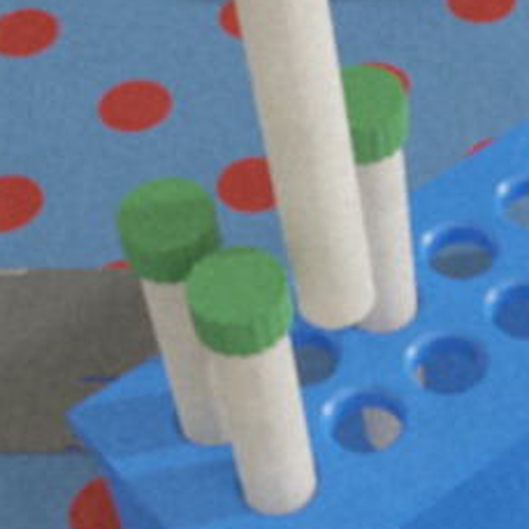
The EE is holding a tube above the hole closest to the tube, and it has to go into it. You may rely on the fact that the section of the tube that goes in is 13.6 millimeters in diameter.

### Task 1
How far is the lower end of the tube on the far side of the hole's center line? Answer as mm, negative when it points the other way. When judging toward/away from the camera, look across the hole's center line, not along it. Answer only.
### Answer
-0.3
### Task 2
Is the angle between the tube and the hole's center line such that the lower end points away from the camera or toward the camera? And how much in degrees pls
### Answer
7 degrees toward
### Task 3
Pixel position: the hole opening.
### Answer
(364,419)
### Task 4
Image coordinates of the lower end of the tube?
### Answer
(337,303)
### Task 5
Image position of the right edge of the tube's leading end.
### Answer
(371,298)
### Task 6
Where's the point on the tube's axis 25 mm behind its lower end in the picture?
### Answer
(317,199)
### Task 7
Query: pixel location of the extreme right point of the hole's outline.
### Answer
(401,413)
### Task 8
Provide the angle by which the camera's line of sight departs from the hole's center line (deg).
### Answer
35
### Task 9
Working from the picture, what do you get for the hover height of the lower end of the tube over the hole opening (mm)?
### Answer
36.8
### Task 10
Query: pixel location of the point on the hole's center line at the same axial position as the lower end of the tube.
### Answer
(347,300)
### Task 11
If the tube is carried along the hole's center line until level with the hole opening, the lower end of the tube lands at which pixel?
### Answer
(354,421)
